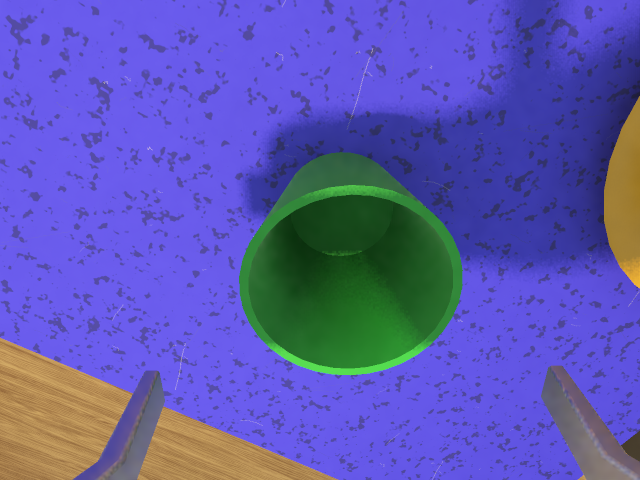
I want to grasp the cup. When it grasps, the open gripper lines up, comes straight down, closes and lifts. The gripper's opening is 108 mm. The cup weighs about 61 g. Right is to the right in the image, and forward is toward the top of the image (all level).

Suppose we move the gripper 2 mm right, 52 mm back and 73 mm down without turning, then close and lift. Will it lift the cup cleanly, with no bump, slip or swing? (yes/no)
no

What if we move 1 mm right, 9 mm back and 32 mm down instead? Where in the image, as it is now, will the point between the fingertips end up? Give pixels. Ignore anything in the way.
(350, 339)

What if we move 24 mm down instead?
(348, 331)

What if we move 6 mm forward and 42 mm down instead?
(346, 284)

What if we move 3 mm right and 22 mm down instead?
(359, 335)
